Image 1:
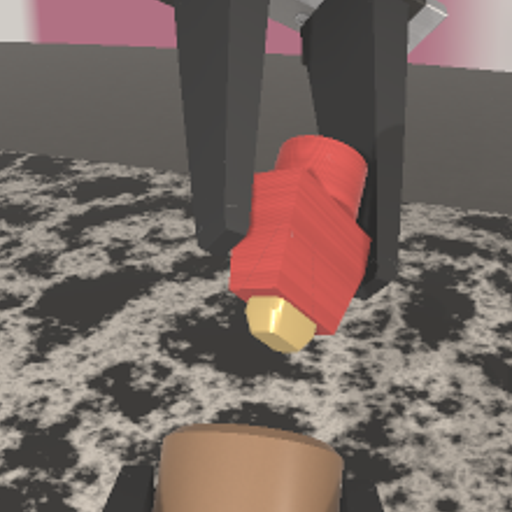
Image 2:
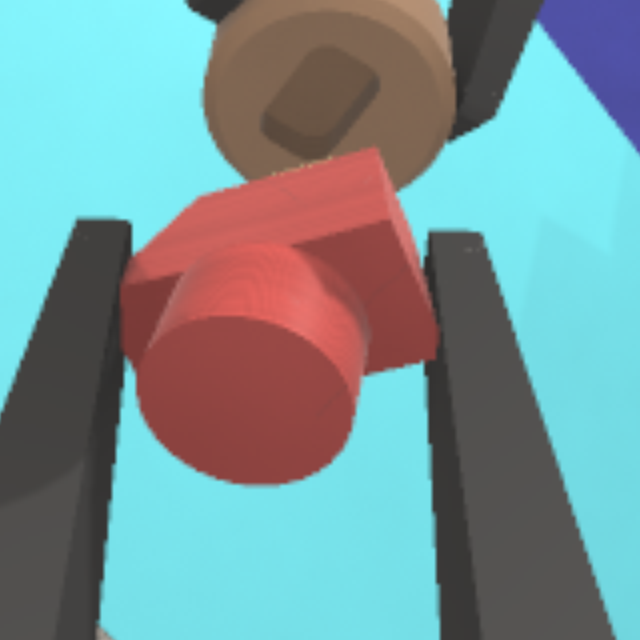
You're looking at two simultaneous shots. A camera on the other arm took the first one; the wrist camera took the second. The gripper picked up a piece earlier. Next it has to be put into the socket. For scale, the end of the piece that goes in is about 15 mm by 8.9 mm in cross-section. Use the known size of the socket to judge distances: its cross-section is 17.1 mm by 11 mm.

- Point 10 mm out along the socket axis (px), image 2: [316, 143]
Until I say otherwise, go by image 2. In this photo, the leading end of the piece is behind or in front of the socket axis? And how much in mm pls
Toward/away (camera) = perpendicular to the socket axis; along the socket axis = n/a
In front, 0.1 mm
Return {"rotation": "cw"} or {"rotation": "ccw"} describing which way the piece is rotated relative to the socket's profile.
{"rotation": "cw"}
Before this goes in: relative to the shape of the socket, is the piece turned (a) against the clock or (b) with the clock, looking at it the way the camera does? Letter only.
b
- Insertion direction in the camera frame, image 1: [-0.09, 0.85, -0.51]
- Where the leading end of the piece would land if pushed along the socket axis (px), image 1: [263, 443]
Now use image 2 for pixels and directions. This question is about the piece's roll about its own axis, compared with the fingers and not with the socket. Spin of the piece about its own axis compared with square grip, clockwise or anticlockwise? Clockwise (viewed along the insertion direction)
Anticlockwise
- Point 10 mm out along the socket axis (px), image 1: [268, 393]
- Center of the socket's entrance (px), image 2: [319, 104]
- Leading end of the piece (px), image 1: [275, 342]
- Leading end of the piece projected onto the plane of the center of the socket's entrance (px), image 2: [318, 103]
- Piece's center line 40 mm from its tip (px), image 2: [249, 384]
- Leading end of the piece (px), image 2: [312, 188]
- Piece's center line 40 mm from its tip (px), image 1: [319, 174]
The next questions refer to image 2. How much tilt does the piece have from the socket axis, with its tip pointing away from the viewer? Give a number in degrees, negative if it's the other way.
4
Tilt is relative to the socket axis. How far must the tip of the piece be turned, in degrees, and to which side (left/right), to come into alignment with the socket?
7 degrees, left
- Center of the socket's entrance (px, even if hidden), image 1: [262, 443]
